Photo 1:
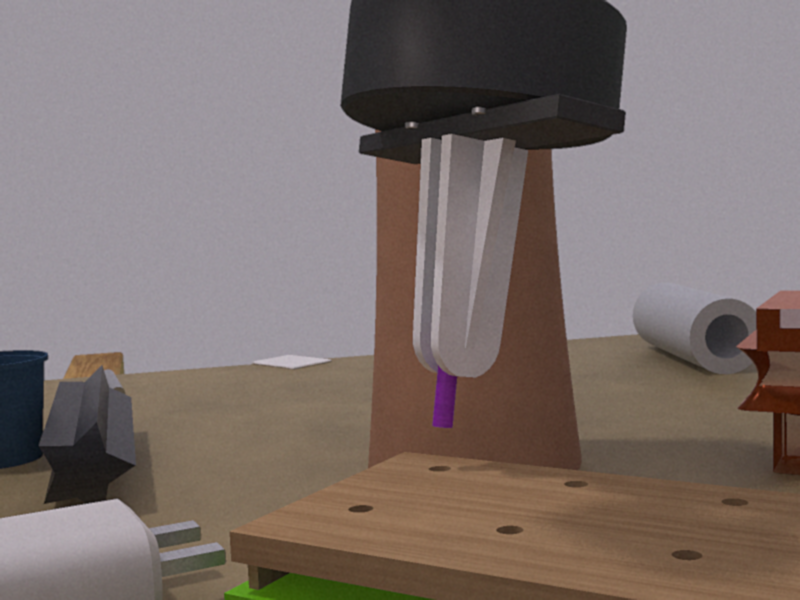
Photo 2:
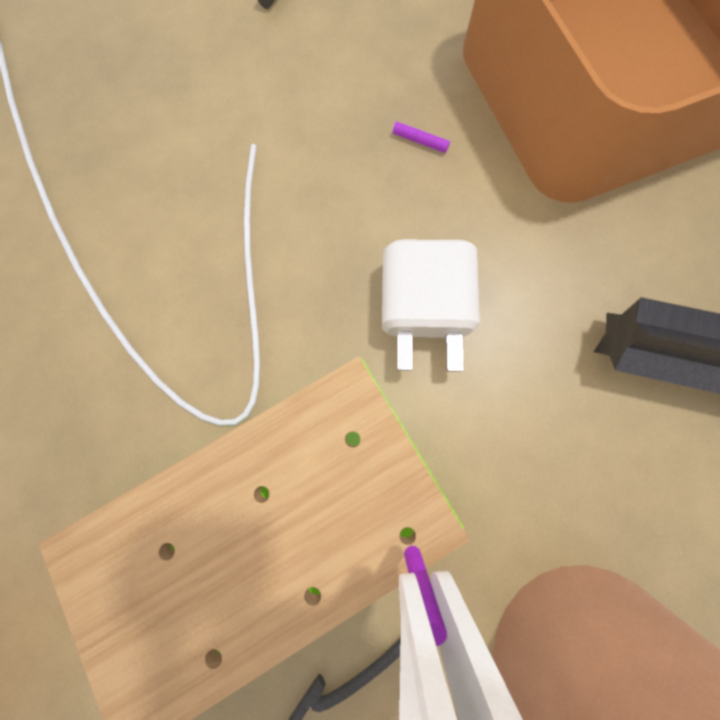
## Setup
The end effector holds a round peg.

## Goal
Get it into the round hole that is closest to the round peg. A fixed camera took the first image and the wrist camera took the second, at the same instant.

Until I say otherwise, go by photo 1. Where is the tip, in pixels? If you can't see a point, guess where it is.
[442, 426]

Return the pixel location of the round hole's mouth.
[439, 468]

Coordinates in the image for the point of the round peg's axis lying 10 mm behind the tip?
[445, 391]

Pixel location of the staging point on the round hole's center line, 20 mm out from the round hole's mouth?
[437, 398]

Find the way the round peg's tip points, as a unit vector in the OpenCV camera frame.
[-0.10, 1.00, -0.03]

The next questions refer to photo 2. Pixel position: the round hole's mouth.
[407, 536]

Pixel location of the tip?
[412, 553]

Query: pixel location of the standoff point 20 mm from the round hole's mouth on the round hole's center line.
[414, 559]

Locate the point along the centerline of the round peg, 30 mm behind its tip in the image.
[434, 630]

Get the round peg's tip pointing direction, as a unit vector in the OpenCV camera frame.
[-0.02, -0.01, 1.00]

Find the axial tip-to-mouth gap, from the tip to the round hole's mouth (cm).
1.2 cm

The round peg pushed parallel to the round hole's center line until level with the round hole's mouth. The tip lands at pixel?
[408, 540]

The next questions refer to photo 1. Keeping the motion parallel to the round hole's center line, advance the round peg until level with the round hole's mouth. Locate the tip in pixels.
[444, 467]

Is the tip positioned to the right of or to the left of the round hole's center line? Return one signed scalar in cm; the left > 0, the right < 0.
-0.1

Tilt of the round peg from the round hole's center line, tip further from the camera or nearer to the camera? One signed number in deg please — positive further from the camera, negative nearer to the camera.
-8

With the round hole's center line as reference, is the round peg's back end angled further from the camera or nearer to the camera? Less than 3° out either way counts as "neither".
further

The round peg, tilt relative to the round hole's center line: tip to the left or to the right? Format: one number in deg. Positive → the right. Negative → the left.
-8

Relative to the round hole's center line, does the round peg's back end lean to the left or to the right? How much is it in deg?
right, 8°

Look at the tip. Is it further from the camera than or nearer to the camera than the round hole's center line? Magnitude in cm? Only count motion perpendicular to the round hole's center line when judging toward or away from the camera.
further, 0.1 cm

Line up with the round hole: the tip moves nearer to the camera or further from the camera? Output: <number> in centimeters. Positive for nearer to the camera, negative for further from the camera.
0.1
